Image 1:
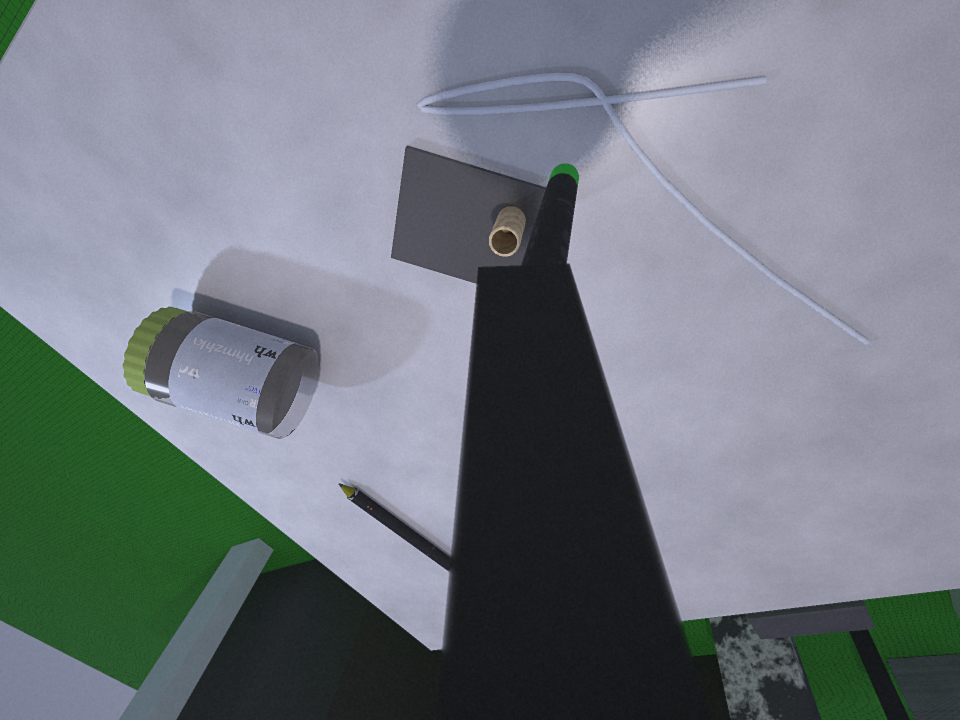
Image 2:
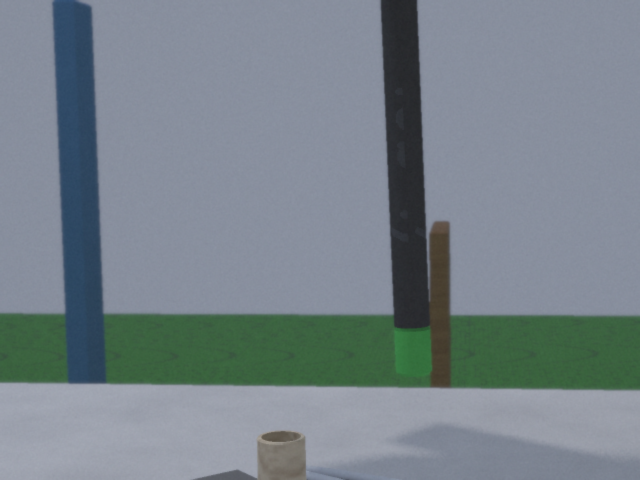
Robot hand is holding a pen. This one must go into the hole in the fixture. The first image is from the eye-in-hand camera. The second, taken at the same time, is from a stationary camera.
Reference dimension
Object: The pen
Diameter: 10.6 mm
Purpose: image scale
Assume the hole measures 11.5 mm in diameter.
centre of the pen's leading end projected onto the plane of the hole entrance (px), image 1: (565, 166)
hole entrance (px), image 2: (281, 436)
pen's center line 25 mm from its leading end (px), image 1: (559, 198)

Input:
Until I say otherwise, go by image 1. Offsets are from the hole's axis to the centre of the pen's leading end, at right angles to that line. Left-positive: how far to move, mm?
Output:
17 mm
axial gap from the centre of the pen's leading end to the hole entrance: 16 mm
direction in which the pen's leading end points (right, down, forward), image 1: [0.21, -0.58, 0.79]

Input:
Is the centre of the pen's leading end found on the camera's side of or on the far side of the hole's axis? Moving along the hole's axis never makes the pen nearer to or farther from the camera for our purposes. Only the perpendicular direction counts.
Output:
camera's side
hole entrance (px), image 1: (504, 242)
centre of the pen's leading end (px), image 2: (414, 374)
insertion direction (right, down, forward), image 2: [0.02, 0.99, 0.10]
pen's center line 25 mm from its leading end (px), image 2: (410, 289)
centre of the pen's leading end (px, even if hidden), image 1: (564, 177)
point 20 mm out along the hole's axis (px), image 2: (279, 368)
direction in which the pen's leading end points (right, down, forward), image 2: [0.05, 1.00, 0.08]
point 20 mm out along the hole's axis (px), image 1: (497, 260)
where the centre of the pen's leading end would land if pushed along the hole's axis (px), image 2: (414, 425)
